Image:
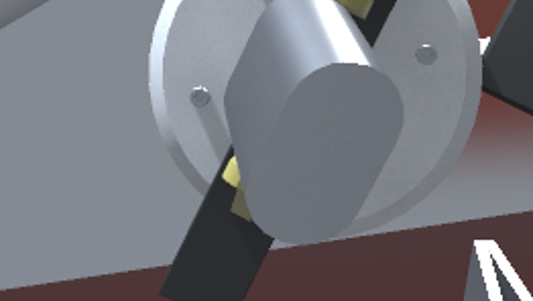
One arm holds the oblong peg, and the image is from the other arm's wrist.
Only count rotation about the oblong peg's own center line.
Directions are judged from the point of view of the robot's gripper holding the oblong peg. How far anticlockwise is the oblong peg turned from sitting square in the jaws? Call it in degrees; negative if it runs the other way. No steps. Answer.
-3
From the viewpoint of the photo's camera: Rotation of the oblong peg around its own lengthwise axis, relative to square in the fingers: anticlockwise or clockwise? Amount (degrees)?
anticlockwise, 3 degrees
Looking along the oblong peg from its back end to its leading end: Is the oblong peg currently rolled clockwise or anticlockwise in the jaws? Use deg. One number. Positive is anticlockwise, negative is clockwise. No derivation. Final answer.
-3
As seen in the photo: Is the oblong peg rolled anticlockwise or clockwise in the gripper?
anticlockwise
